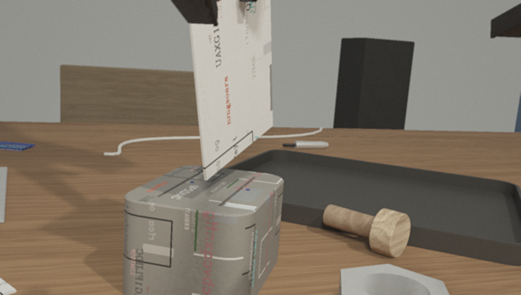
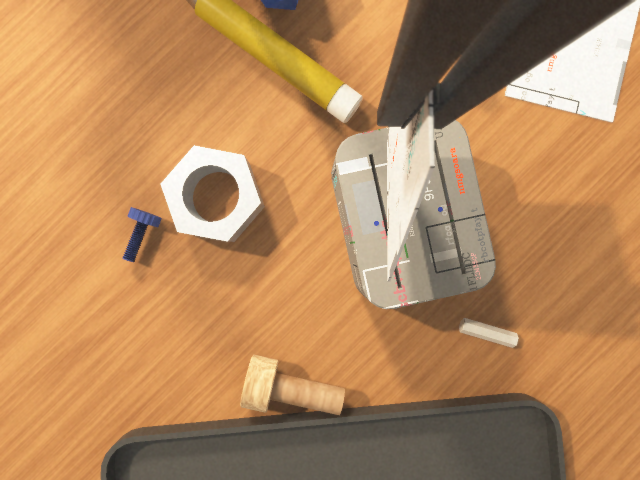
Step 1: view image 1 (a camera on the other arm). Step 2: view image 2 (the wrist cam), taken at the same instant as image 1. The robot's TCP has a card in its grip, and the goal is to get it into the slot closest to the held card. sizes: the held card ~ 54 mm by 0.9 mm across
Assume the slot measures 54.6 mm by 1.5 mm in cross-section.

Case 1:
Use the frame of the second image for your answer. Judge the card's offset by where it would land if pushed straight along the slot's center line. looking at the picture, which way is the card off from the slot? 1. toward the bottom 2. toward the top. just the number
2
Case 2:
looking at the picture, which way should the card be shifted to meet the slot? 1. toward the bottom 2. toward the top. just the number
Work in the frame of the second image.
1
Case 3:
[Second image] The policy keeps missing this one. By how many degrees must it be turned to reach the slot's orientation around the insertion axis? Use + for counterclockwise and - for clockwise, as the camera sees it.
15°
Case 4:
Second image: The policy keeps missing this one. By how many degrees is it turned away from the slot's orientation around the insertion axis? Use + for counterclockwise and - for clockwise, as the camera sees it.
-15°
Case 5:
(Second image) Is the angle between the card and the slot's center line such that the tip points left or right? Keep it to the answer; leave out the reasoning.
right
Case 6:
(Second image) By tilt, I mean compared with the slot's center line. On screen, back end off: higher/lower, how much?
Higher, 18°
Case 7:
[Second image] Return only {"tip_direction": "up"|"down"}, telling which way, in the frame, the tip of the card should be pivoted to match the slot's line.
{"tip_direction": "up"}
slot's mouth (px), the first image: (239, 188)
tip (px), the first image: (241, 150)
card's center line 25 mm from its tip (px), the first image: (238, 96)
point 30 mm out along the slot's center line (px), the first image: (243, 121)
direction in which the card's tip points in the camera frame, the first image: [0.03, 0.88, 0.47]
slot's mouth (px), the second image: (385, 221)
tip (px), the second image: (388, 209)
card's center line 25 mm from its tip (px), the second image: (395, 178)
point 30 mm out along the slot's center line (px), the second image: (398, 216)
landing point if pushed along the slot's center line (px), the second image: (381, 212)
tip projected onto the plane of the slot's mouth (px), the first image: (239, 191)
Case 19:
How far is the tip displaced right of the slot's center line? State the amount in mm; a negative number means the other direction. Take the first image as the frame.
-0.2
